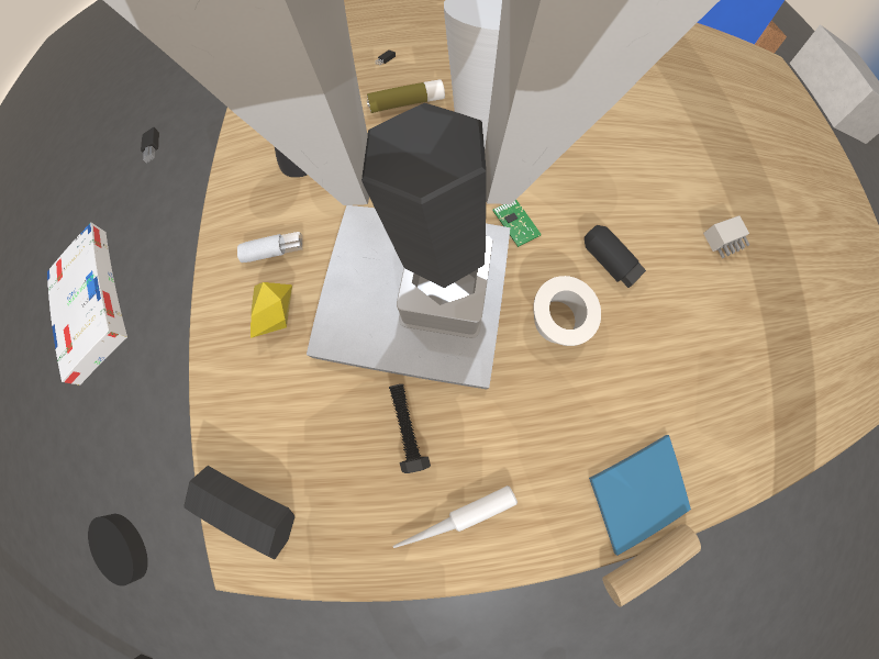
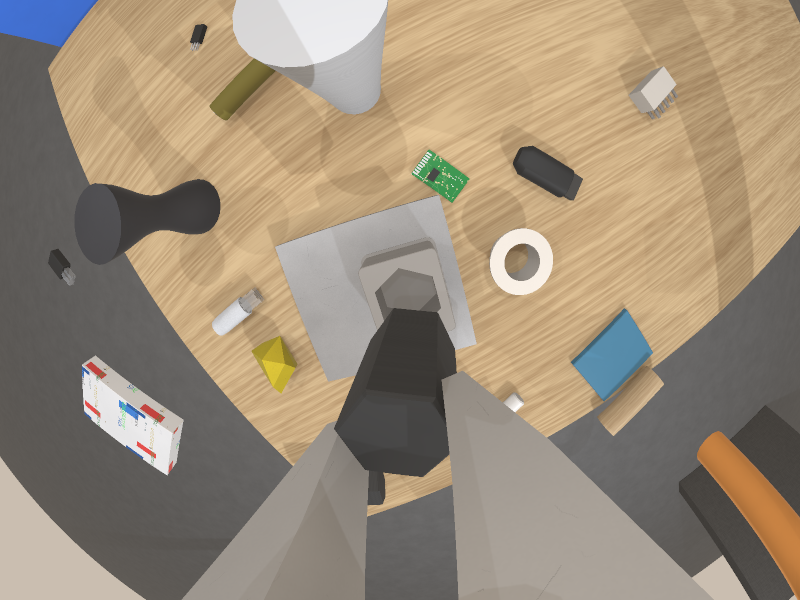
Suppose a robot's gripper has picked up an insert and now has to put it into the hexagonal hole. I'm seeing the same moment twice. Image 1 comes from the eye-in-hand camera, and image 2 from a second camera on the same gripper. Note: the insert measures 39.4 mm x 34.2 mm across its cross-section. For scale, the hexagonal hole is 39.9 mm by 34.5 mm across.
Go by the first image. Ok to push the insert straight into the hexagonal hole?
No. Tilt the insert's tail end 6 deg right, pivoting on its leading end. Twist it 10 deg clockwise, as seen from its tail end. Move the insert 1.1 mm right and 6.7 mm farther from the camera. Then slide it straight in.
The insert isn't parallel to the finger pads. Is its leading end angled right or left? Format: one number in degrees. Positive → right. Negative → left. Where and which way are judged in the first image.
6
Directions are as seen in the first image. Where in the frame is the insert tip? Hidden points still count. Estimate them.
(444, 246)
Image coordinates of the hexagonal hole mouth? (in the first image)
(446, 271)
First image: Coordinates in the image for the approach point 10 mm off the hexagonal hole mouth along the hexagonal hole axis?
(446, 263)
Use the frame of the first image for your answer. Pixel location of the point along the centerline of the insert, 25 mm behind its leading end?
(438, 217)
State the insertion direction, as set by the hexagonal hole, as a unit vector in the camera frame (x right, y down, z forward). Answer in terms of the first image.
[0.00, 0.23, 0.97]
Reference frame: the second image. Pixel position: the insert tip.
(412, 343)
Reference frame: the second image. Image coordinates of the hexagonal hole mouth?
(408, 300)
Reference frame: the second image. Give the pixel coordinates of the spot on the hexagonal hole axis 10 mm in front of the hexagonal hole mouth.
(408, 305)
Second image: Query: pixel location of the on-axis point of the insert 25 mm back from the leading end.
(408, 371)
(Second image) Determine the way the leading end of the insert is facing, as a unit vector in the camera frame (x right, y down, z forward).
[0.11, -0.34, 0.93]
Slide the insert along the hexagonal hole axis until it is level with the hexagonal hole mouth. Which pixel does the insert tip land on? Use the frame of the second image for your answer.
(411, 310)
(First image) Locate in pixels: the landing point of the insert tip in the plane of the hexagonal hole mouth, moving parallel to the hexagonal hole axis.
(443, 282)
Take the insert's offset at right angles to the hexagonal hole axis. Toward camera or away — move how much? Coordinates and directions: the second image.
6.6 mm toward the camera.
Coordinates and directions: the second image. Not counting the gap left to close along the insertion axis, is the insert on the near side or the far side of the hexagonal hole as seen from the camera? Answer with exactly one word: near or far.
far
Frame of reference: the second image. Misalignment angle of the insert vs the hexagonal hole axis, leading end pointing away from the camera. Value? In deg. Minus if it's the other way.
-2
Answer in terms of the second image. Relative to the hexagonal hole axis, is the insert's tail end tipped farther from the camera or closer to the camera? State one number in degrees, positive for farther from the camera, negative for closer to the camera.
2
